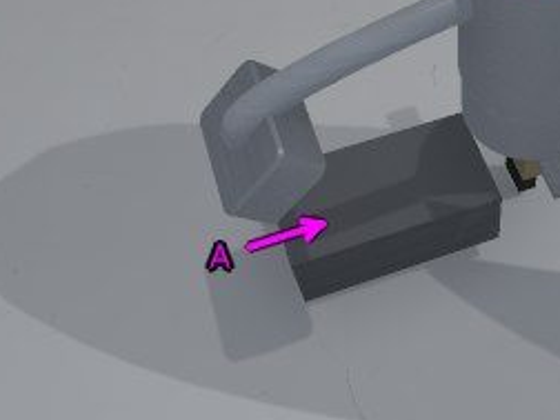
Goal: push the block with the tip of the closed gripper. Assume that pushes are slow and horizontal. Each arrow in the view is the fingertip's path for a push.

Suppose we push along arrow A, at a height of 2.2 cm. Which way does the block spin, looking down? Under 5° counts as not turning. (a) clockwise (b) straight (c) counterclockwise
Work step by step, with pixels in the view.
The push goes from (249, 246) to (322, 223).
In the view, it goes mostly right.
The center of mass is at (384, 205).
The push's line passes through the center of mass.
Pushing right, through the center of mass, slides it with almost no turn.
Answer: b
